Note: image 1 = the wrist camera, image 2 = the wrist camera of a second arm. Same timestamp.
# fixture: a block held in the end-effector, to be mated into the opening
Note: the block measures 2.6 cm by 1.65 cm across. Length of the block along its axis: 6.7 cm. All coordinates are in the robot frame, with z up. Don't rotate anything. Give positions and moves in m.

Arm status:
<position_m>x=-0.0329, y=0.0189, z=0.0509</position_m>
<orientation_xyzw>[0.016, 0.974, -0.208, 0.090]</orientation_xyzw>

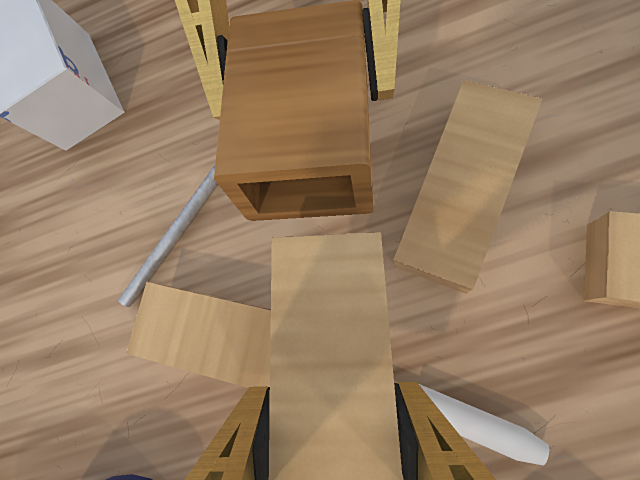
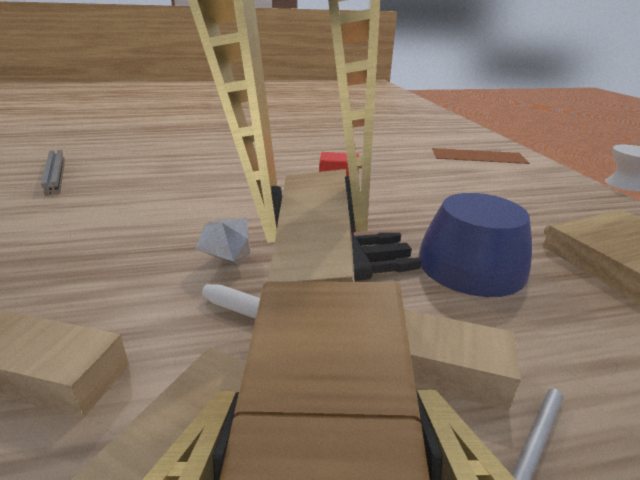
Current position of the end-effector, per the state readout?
x=-0.0329, y=0.0189, z=0.0509
